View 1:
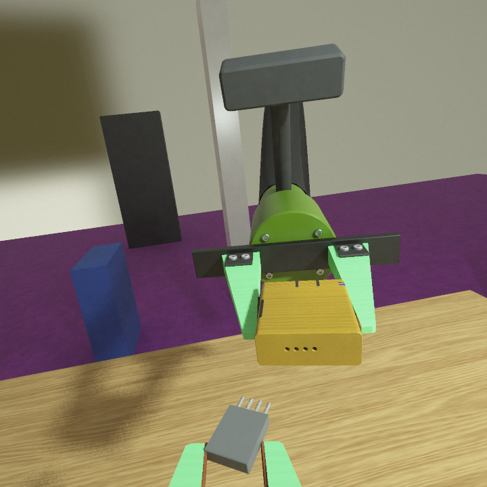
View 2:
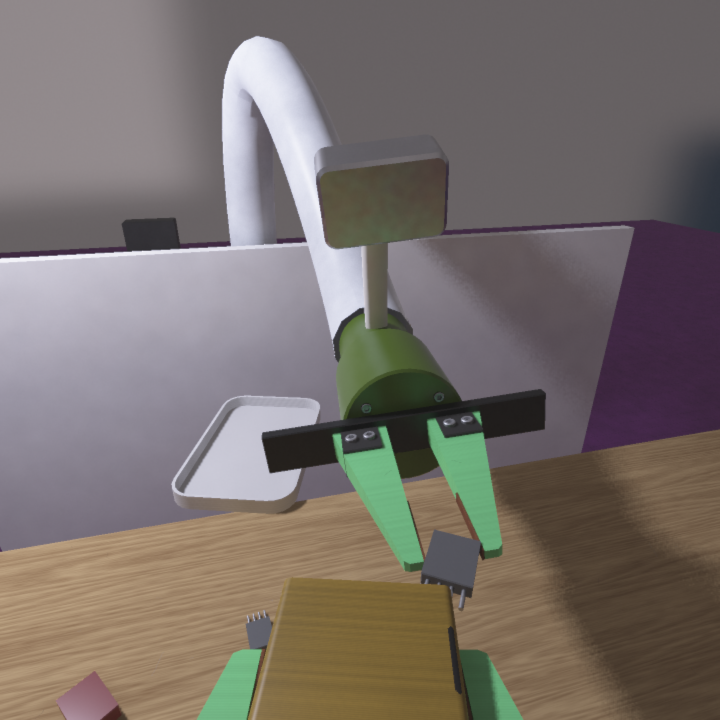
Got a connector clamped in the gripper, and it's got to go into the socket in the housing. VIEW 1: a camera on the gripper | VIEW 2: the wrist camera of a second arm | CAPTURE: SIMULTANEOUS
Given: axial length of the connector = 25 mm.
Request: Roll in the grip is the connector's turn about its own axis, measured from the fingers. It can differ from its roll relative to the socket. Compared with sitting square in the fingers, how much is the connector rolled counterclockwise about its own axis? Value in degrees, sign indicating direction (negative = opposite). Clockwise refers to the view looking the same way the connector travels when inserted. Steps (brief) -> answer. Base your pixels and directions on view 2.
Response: Across its leading end, its midline runs from (421, 597) to (462, 610)
Square in the fingers, that would run from (421, 599) to (463, 607)
So it's rolled about 8° counterclockwise
So: 8

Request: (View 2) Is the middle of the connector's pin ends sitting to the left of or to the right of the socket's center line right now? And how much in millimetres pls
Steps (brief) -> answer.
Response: Leading end at (441, 603), socket at (377, 604)
Gap along the axis ≈ 12.8 mm
Pushed straight in, it lands at (446, 645)
Its miss has a component of 67.2 px right
Scale that way ≈ 4.04 px/mm
Offset = 67.2 / 4.04 = 16.6 mm
So: 16.6 mm right

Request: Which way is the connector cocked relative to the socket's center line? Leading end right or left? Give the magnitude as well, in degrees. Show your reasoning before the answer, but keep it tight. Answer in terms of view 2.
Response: Leading end at (441, 603)
20 mm back along its center line: (453, 551)
If it were straight, that would be at (435, 550)
The difference has a component of 17.9 px right
At about 3.21 px/mm, that's 17.9 / 3.21 = 5.6 mm
Its rear end leans asin(5.6 / 20) = 16° that way, so its leading end points left
So: 16° left

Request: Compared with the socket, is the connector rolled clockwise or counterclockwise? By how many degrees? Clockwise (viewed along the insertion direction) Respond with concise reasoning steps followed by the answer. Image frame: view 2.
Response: Across its leading end, its midline runs from (421, 597) to (462, 610)
Matched to the socket, that would run from (421, 597) to (463, 609)
So it's rolled about 1° counterclockwise
So: 1° counterclockwise

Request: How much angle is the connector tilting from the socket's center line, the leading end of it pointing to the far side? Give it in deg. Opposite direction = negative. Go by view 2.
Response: 1

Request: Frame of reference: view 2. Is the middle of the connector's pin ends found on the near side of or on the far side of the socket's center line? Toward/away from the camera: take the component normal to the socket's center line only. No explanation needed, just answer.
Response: Far side

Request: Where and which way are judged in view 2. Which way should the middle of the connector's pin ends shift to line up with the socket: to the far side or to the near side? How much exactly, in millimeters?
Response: 14.1 mm to the near side
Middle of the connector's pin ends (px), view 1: (256, 400)
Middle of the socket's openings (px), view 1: (300, 349)
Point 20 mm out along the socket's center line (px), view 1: (302, 389)
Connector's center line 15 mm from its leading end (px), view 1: (239, 434)
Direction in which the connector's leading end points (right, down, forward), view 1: [0.40, -0.34, 0.85]
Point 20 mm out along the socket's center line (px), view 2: (379, 545)
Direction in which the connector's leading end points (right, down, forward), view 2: [-0.34, 0.38, -0.86]
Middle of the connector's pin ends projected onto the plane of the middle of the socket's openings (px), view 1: (258, 375)
